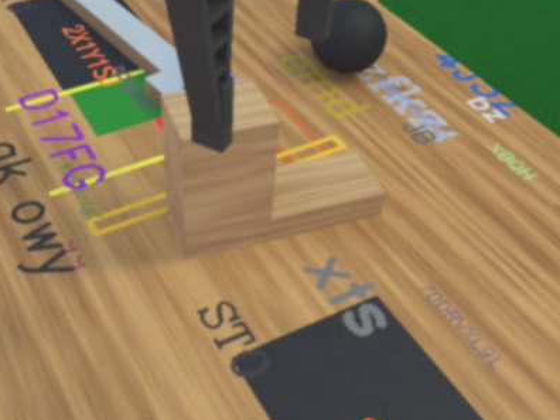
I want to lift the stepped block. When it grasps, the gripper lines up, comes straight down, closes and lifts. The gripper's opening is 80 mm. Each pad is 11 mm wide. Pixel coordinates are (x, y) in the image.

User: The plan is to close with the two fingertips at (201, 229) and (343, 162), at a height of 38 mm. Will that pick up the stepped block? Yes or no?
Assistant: No
